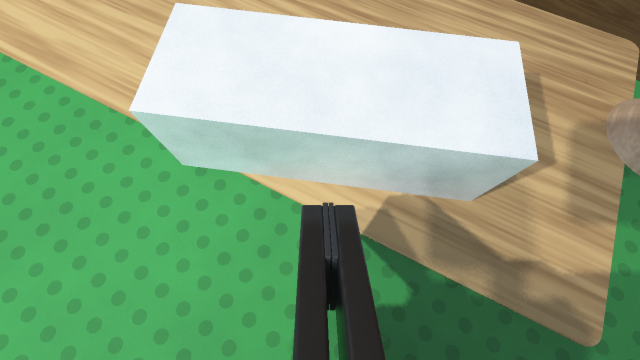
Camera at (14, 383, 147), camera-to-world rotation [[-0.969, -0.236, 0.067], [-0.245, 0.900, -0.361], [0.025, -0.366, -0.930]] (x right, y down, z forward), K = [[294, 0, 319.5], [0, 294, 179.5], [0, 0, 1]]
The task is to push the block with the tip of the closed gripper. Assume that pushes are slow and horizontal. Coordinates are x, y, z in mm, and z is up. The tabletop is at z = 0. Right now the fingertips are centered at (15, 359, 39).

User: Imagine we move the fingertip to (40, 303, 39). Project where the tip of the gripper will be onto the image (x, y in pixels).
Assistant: (301, 94)

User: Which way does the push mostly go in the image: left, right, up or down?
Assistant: up

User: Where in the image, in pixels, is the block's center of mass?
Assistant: (334, 109)

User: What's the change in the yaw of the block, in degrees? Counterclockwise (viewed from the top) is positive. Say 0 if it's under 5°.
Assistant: -16
